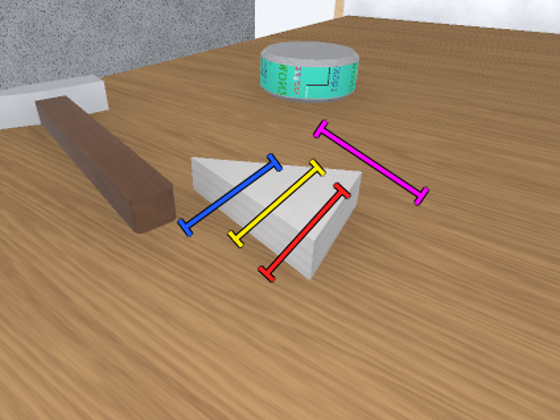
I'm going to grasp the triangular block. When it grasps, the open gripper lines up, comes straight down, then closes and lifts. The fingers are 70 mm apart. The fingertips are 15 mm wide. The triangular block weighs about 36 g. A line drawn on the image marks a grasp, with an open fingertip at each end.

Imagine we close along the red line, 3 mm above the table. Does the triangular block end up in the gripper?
Yes.
